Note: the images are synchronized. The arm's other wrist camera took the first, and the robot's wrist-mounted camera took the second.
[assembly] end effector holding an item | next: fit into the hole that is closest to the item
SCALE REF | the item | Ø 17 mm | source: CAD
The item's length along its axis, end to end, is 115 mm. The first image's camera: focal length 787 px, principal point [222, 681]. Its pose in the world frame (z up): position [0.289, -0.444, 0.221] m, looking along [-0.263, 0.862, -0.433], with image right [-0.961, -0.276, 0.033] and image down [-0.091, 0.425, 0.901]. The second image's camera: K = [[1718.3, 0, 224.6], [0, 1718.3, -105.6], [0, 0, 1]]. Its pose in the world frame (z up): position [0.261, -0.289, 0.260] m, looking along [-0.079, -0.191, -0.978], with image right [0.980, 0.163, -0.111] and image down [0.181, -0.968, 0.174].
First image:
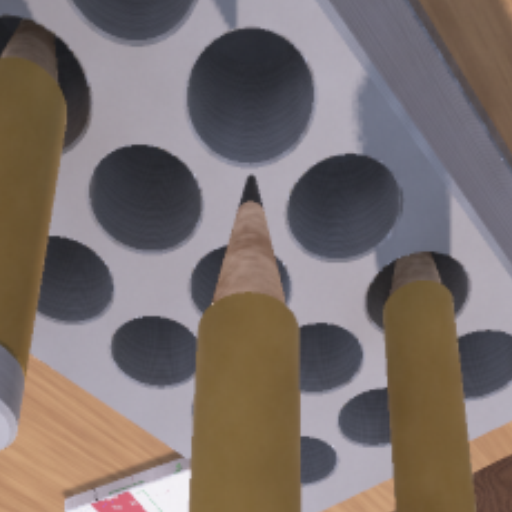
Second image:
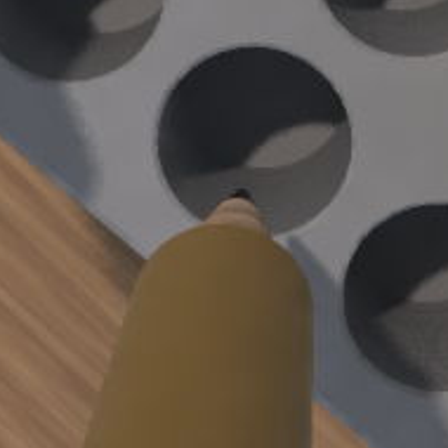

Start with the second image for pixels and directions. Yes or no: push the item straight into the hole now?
Yes. It's lined up and straight, so guide it straight in.
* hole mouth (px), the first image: [250, 102]
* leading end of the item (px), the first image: [251, 179]
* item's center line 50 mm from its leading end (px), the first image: [247, 390]
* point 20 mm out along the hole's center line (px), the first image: [248, 171]
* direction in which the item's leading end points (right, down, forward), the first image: [0.03, -0.92, 0.38]
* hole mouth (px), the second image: [254, 143]
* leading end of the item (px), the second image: [241, 195]
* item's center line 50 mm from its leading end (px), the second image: [214, 361]
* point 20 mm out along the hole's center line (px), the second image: [247, 187]
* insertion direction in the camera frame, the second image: [0.06, -0.11, 0.99]
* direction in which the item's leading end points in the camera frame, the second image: [0.06, -0.11, 0.99]
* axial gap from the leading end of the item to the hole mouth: 22.3 mm
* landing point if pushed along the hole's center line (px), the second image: [249, 146]
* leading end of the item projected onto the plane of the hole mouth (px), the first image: [253, 101]
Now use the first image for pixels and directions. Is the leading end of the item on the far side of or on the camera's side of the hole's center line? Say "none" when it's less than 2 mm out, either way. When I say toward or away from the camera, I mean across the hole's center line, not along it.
none
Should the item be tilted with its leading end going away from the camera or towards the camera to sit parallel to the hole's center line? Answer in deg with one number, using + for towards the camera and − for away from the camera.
0.0
